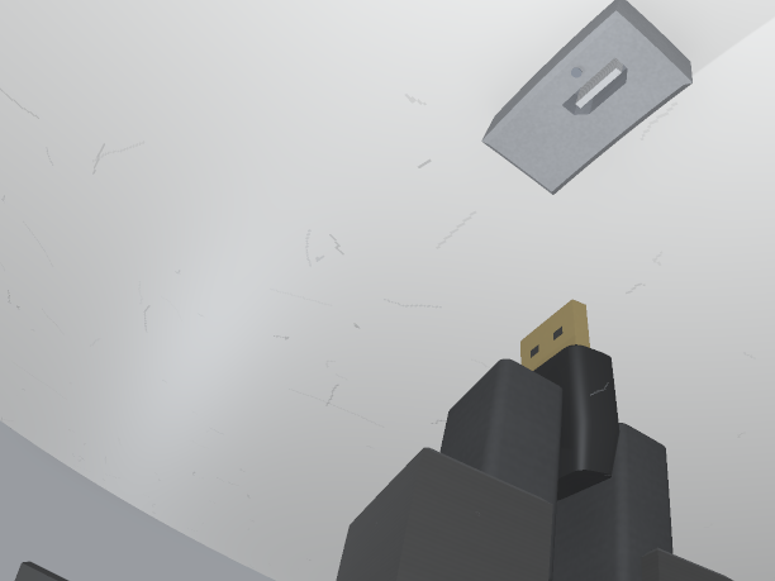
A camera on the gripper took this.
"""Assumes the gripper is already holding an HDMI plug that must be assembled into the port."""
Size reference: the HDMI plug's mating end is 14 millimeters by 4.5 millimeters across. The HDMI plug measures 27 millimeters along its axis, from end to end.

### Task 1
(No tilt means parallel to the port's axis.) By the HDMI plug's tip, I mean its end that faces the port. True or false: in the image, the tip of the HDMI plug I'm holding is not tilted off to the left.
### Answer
False
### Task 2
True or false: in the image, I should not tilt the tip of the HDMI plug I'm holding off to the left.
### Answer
True
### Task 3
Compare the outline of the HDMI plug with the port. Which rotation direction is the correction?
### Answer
Clockwise
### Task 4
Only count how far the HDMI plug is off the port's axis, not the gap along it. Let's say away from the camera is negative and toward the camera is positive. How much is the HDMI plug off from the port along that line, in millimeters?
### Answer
-22 mm
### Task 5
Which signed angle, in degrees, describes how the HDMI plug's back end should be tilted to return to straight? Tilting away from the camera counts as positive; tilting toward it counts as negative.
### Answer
-8°
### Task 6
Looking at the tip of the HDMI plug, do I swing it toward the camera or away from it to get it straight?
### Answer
Away
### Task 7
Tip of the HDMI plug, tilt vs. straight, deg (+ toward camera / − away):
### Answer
8°
